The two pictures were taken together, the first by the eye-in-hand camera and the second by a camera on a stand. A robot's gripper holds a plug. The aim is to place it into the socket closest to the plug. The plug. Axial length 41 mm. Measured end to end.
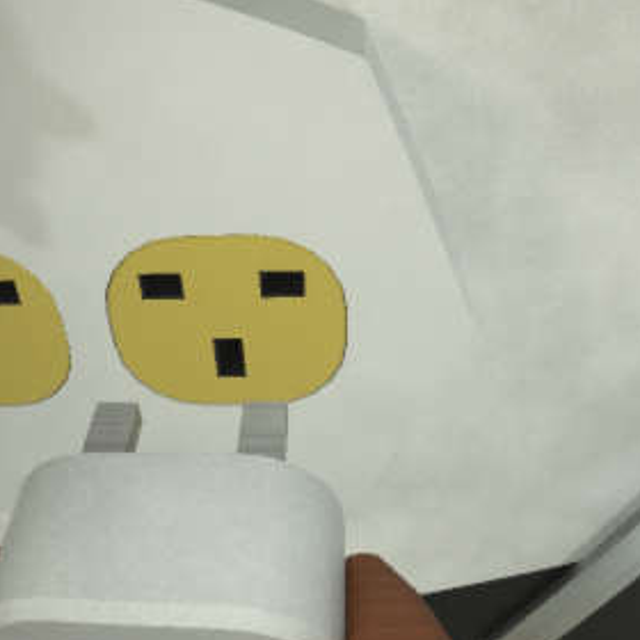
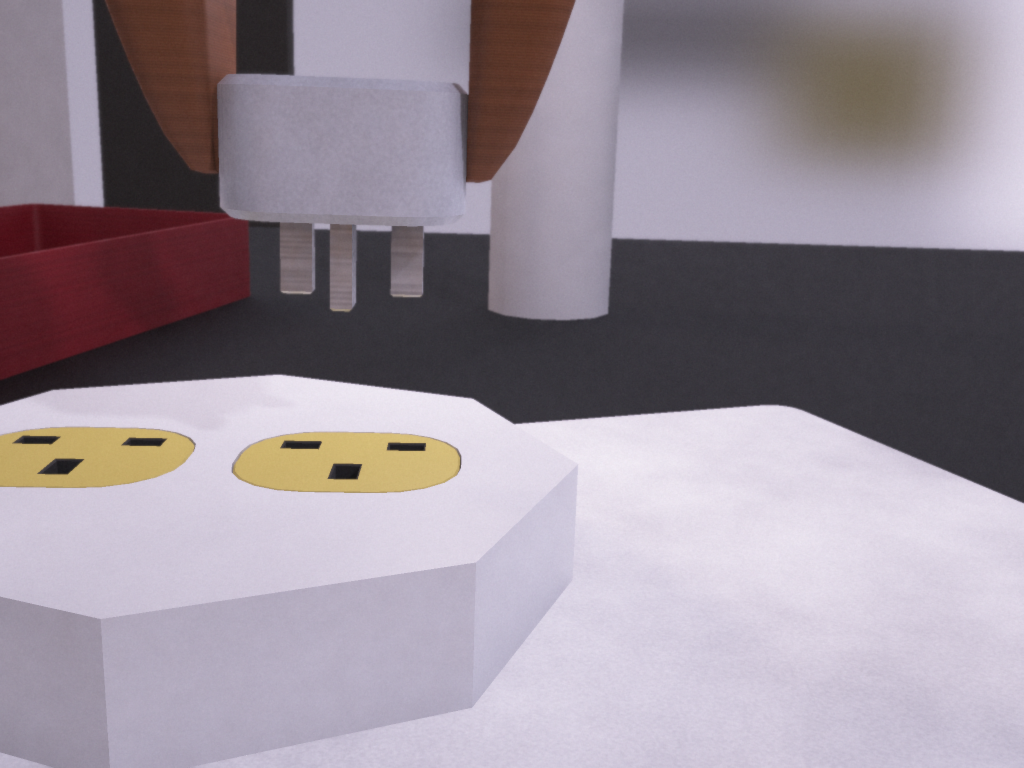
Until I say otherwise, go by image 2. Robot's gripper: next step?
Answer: It's lined up and straight, so guide it straight in.
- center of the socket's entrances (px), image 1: (225, 327)
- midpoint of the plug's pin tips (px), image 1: (200, 453)
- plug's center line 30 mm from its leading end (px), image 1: (173, 619)
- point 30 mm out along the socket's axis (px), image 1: (203, 443)
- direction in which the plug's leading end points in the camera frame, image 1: [0.00, -0.71, 0.71]
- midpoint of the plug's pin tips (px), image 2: (347, 301)
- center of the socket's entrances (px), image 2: (349, 459)
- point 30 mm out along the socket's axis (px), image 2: (348, 312)
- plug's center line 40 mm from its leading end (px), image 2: (347, 89)
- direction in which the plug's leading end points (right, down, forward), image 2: [-0.04, 0.97, 0.23]
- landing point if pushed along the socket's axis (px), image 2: (348, 459)
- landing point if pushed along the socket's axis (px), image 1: (224, 327)
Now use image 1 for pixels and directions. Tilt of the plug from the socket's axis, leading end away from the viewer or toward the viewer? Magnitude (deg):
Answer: 0°
